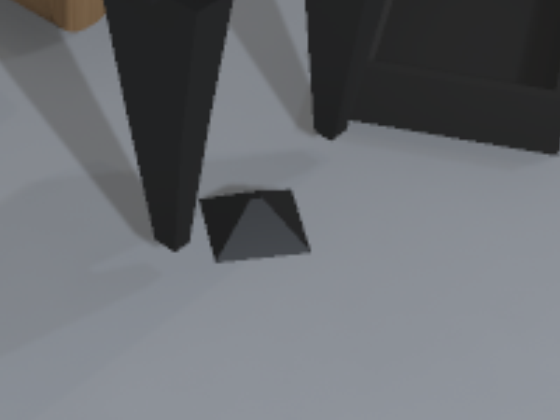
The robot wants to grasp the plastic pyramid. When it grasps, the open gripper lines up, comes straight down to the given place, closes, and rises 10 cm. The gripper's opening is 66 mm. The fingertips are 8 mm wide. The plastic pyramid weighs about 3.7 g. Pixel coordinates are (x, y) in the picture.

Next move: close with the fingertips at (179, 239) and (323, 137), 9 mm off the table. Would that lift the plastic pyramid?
No.
